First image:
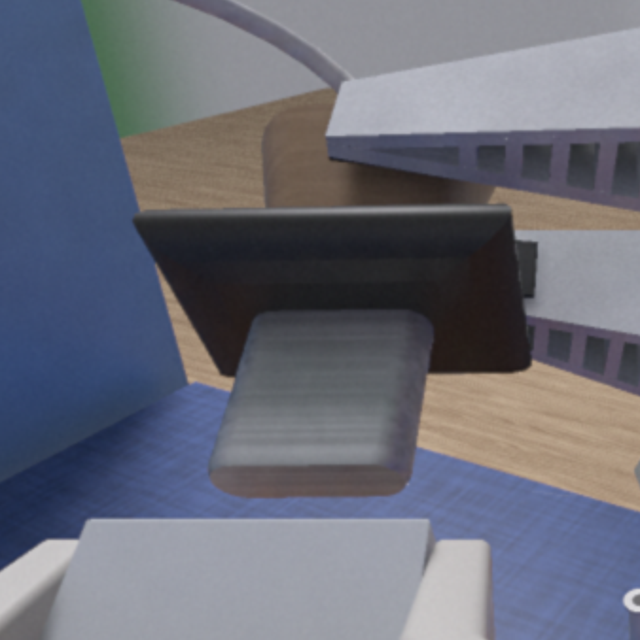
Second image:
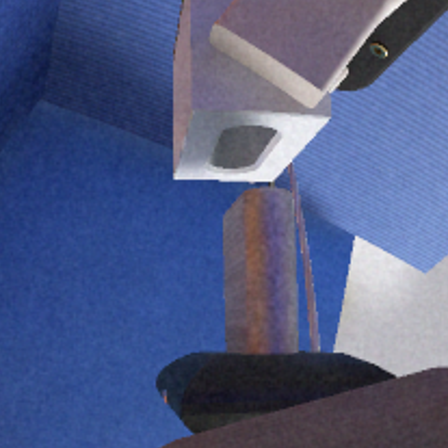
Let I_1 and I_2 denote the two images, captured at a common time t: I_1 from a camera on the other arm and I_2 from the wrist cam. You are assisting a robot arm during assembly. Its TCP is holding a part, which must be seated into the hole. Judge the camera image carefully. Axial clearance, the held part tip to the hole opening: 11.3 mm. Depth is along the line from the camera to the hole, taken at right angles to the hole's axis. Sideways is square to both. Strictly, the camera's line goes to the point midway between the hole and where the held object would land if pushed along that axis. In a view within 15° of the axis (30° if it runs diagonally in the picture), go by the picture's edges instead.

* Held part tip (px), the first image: (308, 481)
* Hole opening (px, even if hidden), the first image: (284, 560)
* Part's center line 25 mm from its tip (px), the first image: (339, 348)
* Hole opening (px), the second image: (240, 152)
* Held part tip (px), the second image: (255, 205)
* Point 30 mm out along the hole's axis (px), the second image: (243, 299)
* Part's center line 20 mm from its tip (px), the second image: (258, 305)
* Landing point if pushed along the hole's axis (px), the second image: (253, 150)
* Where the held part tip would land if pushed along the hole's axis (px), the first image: (291, 552)
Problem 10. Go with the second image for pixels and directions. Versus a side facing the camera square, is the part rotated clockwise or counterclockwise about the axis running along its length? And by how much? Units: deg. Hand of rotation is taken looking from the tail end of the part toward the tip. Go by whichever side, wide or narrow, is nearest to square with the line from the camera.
13.2 degrees clockwise
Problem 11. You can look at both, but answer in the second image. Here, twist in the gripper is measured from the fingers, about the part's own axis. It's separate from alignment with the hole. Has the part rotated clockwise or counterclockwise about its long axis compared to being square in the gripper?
Clockwise
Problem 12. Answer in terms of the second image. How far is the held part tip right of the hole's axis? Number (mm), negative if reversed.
2.6
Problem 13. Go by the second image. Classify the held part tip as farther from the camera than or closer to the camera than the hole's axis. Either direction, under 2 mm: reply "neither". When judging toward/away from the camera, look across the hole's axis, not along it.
neither
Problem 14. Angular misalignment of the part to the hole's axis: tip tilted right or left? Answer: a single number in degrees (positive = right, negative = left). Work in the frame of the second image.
-0.5
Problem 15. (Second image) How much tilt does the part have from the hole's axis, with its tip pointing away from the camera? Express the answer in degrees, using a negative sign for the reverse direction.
-0.1
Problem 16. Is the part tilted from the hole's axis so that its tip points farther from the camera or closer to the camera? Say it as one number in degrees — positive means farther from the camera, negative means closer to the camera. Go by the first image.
0.5
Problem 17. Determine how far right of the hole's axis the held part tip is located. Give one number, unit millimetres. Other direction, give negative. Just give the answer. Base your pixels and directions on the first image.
0.6
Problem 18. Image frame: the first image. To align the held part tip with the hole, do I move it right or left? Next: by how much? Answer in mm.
0.6 mm left
